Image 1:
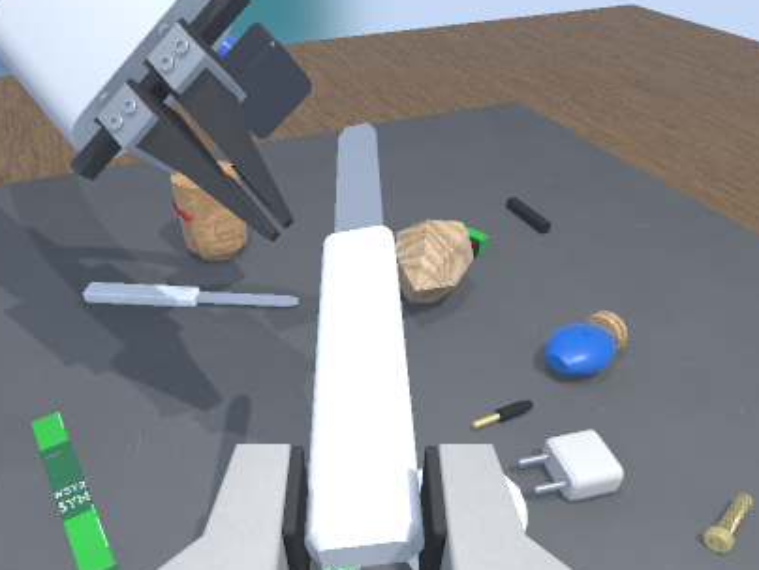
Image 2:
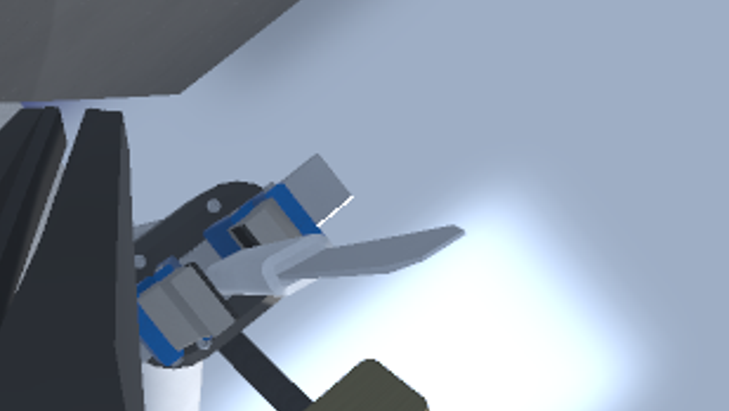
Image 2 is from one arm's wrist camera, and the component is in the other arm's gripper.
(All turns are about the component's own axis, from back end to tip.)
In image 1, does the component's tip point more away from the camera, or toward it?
away

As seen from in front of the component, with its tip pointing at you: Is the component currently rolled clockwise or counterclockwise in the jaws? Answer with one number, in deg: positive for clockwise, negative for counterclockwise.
11
